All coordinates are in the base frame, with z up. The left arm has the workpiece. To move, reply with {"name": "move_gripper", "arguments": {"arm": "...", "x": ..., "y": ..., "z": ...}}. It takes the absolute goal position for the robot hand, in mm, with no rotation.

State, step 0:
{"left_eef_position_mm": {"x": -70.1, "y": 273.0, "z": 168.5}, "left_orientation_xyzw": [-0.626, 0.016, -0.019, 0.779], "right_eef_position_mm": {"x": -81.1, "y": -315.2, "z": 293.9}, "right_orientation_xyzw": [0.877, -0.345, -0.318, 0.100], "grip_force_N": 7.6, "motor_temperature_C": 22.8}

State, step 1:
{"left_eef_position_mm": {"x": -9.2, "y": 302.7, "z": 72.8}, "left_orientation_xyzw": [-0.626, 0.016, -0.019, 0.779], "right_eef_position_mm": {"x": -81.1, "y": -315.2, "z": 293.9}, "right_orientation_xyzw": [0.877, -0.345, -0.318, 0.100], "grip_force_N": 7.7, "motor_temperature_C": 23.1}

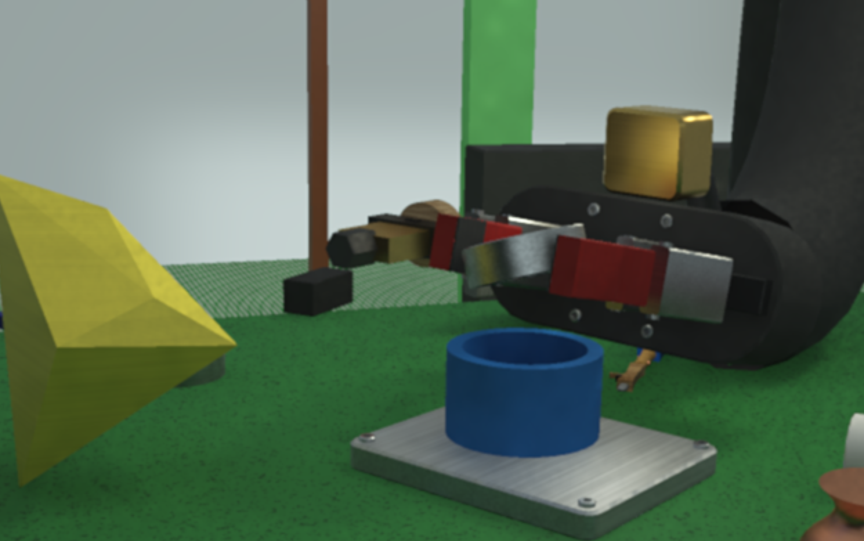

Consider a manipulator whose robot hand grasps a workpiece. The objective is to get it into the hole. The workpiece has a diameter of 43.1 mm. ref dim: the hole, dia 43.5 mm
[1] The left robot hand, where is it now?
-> {"x": -9.2, "y": 302.7, "z": 72.8}
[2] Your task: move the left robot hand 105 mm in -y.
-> {"name": "move_gripper", "arguments": {"arm": "left", "x": -9.2, "y": 197.7, "z": 72.8}}
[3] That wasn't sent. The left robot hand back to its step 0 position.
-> {"name": "move_gripper", "arguments": {"arm": "left", "x": -70.1, "y": 273.0, "z": 168.5}}
